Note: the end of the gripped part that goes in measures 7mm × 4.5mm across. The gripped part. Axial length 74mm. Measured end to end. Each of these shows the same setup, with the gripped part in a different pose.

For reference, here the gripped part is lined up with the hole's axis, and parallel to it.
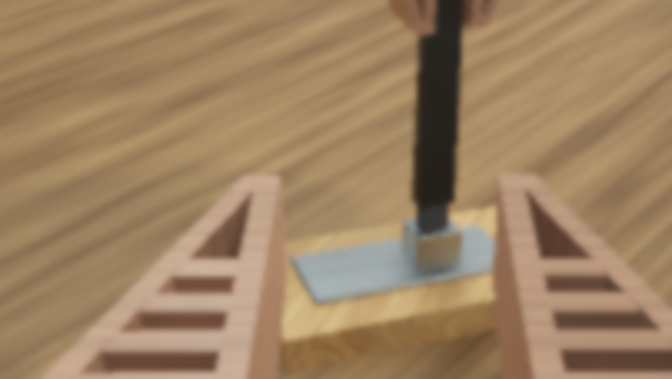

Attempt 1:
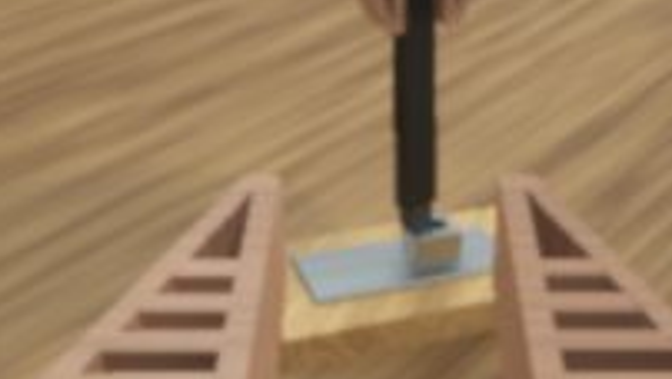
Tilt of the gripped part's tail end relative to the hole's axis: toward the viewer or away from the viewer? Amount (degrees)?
Away, 2 deg

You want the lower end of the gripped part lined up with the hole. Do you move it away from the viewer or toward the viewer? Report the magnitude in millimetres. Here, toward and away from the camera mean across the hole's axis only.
Away, 1.5 mm
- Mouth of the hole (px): (432, 225)

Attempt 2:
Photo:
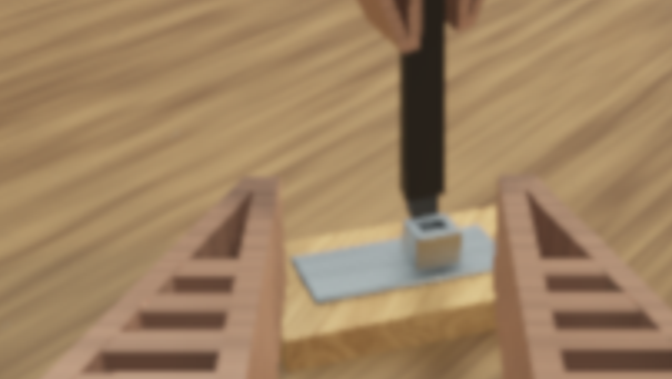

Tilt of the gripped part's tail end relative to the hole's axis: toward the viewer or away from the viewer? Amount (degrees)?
Toward, 13 deg

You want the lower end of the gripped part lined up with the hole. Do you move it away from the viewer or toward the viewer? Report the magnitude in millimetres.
Away, 6.5 mm
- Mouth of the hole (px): (432, 225)

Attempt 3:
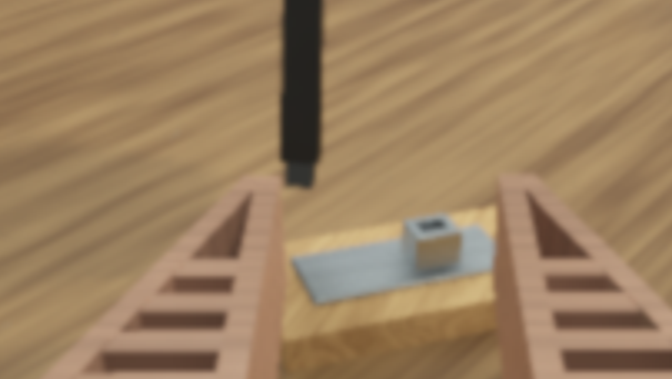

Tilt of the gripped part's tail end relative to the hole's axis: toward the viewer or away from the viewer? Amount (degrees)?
Away, 6 deg

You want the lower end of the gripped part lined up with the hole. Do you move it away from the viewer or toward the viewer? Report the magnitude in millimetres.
Toward, 2.1 mm
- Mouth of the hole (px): (432, 225)

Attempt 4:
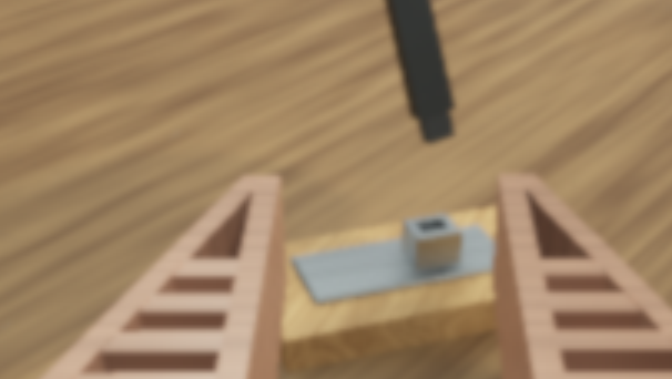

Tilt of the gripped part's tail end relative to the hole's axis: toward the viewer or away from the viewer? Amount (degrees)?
Away, 6 deg

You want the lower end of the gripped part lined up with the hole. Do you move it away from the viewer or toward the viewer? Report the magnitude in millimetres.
Toward, 3.6 mm
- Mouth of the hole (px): (432, 225)

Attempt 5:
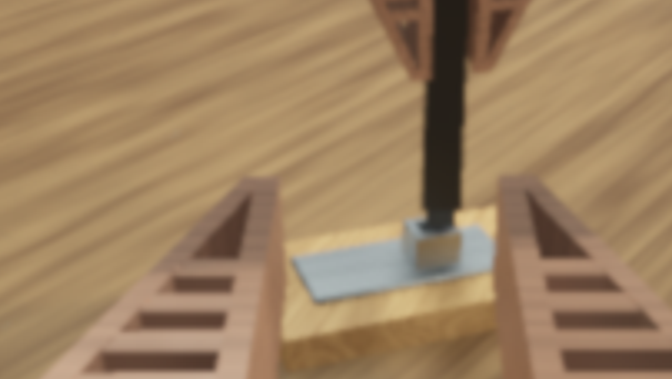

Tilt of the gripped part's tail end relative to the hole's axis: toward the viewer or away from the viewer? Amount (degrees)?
Toward, 19 deg

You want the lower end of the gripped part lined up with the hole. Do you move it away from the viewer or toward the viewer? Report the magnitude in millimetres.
Toward, 0.5 mm
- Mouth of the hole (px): (432, 225)

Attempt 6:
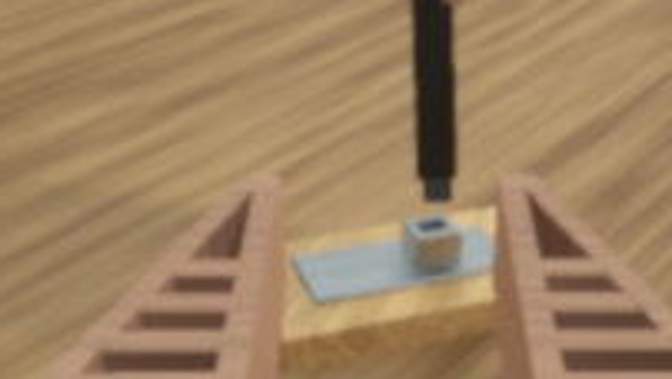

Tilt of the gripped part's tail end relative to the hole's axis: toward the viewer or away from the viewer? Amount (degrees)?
Toward, 2 deg

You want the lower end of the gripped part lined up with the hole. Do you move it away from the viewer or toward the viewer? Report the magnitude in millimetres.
Away, 1.1 mm
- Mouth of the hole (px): (432, 225)
